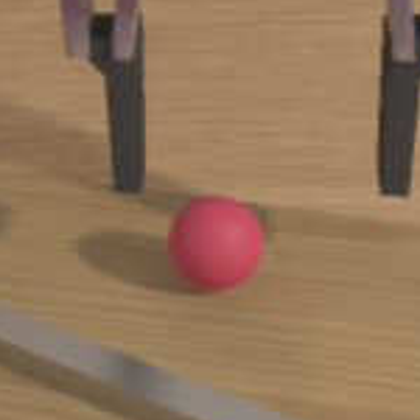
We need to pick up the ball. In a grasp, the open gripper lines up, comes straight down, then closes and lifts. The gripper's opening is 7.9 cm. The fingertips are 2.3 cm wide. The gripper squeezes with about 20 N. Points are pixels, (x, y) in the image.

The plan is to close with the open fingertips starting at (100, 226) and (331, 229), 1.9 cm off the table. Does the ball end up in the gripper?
Yes
